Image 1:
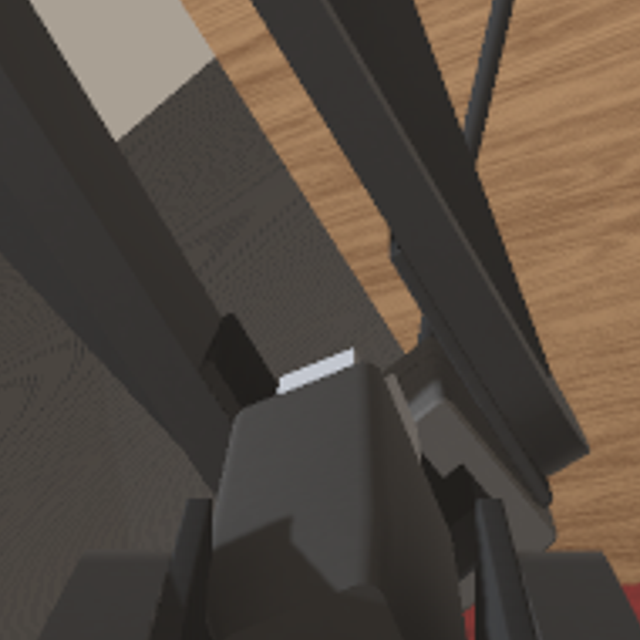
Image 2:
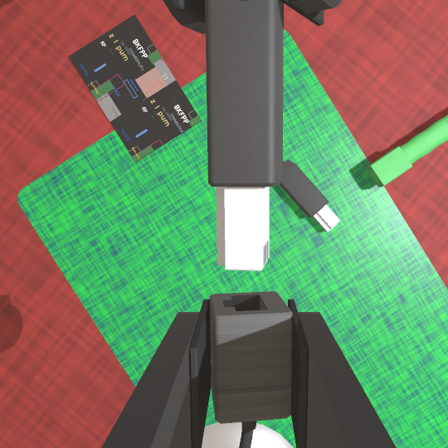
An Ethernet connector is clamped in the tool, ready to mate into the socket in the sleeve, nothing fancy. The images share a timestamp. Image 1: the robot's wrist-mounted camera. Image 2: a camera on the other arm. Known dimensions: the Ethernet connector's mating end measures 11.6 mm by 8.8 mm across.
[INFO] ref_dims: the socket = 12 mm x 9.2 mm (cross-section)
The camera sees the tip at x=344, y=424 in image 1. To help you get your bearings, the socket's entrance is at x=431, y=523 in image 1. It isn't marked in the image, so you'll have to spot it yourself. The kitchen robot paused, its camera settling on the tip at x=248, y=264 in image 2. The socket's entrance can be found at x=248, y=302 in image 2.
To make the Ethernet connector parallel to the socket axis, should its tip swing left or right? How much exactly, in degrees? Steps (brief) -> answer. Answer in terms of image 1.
Tip at x=344, y=424
30 mm back along its center line: x=342, y=552
If it were straight, that would be at x=342, y=552
The difference has a component of 0.0 px right
At about 14.95 px/mm, that's 0.0 / 14.95 = 0.0 mm
Its rear end leans asin(0.0 / 30) = 0° that way
Final answer: 0 degrees

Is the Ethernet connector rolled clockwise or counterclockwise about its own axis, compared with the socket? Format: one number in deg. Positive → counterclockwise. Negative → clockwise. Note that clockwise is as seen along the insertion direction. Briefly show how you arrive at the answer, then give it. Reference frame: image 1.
Across its tip, its midline runs from x=295, y=444 to x=393, y=404
Matched to the socket, that would run from x=303, y=456 to x=385, y=392
So it's rolled about 16° clockwise
Final answer: -16

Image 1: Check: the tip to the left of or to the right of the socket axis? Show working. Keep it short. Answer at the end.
Tip at x=344, y=424, socket at x=431, y=523
Gap along the axis ≈ 12.1 mm
Pushed straight in, it lands at x=344, y=385
Its miss has a component of 77.3 px left
Scale that way ≈ 11.1 px/mm
Offset = 77.3 / 11.1 = 7.0 mm
Final answer: Left

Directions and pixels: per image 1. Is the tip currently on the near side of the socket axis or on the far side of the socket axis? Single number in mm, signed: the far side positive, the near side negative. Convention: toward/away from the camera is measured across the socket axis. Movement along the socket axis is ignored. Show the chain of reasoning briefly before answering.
Image 1: tip at x=344, y=424, socket at x=431, y=523
Image 2: tip at x=248, y=264, socket at x=248, y=302
Let g be the gap along the axis, d the offset away from image 1's camera, and s the offset to the right in image 1
s ≈ -7.0 mm
In image 1 it looks -8.9 mm out along the axis: 0.34 g + 0.94 d + 0.06 s = -8.9
In image 2 it looks 7.2 mm out along the axis: 0.96 g + 0.26 d + 0.13 s = 7.2
Solving: g = 12.1 mm, d = -13.4 mm
Final answer: -13.4
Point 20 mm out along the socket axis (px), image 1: x=442, y=607
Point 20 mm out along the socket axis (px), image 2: x=247, y=214
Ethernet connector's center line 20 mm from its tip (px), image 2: x=247, y=157
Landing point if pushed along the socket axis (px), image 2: x=248, y=325

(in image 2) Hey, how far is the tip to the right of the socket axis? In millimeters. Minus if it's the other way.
+0.1
